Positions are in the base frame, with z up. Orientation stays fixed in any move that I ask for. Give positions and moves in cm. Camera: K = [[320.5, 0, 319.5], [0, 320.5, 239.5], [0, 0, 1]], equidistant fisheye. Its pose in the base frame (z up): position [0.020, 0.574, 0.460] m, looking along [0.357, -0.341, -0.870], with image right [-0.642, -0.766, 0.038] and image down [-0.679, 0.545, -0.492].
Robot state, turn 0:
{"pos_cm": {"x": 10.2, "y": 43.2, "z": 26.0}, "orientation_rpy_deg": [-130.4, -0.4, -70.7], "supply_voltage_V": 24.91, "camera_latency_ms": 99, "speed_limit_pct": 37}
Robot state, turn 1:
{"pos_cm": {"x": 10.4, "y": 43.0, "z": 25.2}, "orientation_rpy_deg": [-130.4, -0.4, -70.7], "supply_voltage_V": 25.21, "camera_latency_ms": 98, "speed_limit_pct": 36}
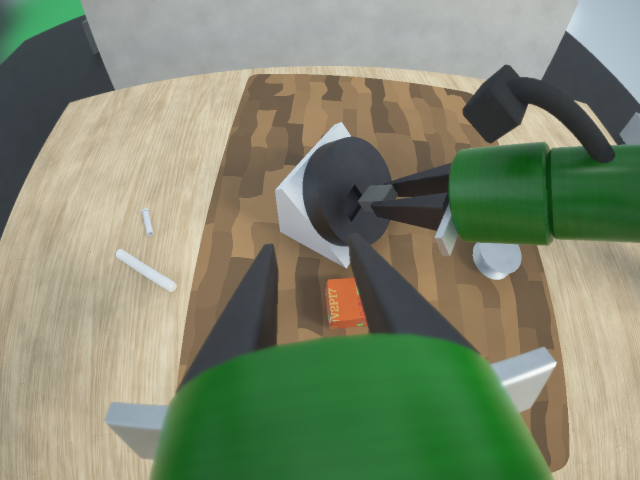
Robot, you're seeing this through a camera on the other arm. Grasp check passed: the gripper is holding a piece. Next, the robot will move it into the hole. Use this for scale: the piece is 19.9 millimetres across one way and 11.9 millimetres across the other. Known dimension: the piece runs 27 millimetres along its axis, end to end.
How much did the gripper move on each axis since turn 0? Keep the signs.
{"x": 0.2, "y": -0.2, "z": -0.8}
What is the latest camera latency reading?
98 ms
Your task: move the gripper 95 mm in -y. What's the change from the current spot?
{"x": 0.0, "y": -9.5, "z": 0.0}
